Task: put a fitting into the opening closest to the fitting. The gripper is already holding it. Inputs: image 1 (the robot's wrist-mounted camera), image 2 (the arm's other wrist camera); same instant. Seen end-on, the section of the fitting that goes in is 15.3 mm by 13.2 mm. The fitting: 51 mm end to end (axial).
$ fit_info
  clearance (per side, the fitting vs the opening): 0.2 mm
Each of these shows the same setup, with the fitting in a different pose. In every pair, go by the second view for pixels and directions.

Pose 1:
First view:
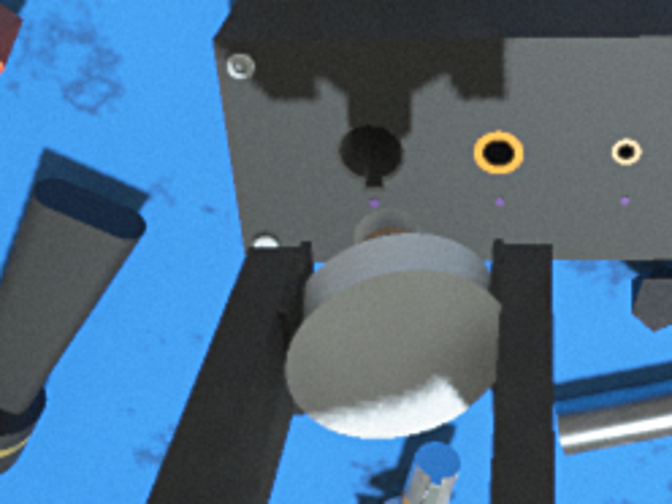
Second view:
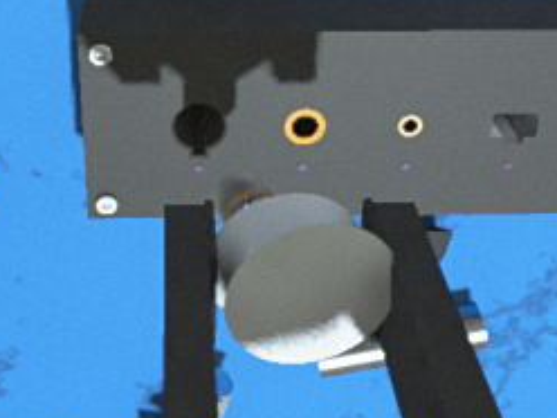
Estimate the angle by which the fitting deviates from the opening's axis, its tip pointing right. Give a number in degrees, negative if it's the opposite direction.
-12
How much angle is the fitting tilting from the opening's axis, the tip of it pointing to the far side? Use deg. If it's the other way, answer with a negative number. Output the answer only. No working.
17
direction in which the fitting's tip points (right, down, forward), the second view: [-0.20, -0.12, 0.97]

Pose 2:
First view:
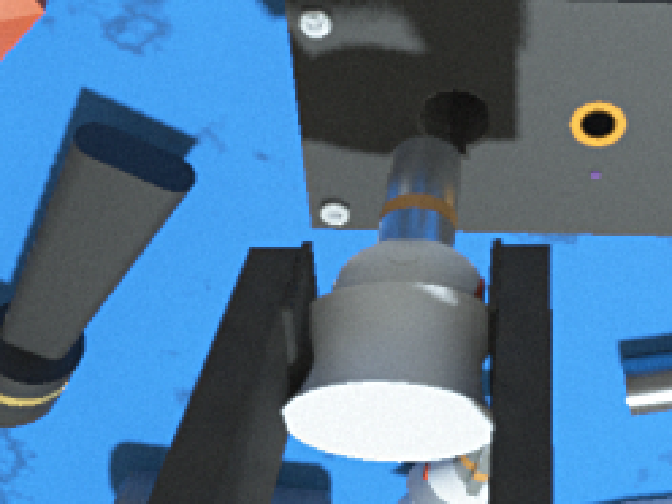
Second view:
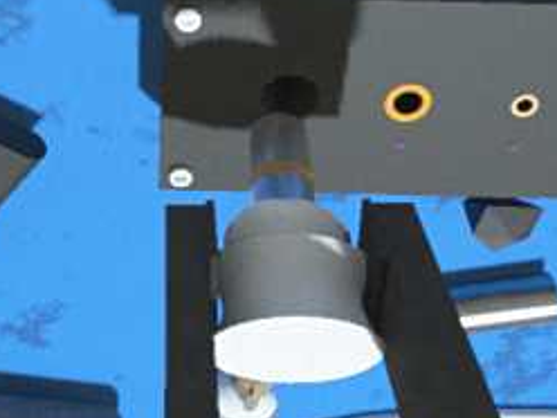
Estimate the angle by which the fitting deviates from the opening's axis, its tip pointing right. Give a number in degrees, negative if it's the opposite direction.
3
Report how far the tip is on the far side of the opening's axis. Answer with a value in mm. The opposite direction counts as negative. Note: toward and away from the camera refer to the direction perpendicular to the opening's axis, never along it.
-1
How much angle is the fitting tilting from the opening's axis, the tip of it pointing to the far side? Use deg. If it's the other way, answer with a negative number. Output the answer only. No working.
-11
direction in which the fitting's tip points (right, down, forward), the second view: [0.01, -0.68, 0.74]
